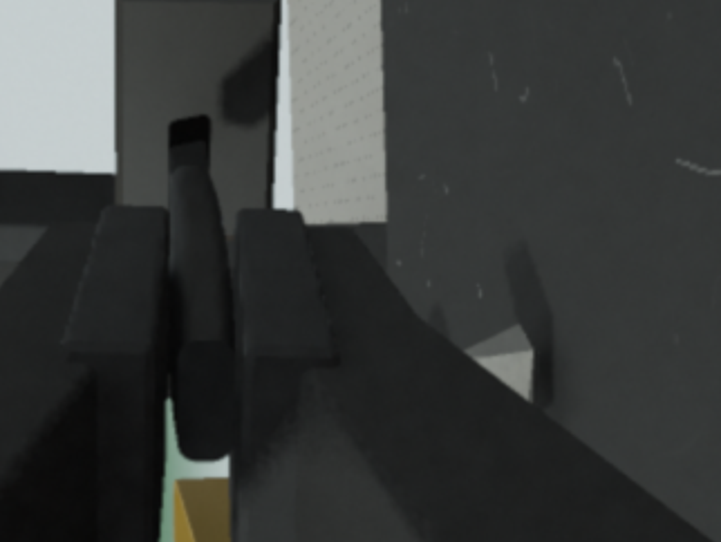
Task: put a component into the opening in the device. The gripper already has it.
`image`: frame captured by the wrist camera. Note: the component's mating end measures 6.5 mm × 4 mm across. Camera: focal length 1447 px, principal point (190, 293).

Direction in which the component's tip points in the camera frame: [-0.02, -0.34, 0.94]
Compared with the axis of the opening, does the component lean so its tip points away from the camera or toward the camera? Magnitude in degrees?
Away, 2.5 degrees
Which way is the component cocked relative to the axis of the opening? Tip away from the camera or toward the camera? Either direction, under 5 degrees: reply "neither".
neither
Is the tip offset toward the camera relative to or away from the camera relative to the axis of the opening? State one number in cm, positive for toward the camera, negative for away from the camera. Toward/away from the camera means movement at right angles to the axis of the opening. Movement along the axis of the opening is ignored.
-0.03
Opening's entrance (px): (189, 145)
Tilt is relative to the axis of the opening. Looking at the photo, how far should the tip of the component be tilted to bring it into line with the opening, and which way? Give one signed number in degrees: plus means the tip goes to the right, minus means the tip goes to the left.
2.1°
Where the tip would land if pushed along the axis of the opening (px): (187, 147)
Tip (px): (186, 169)
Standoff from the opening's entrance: 0.82 cm
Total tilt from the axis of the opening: 3.3 degrees
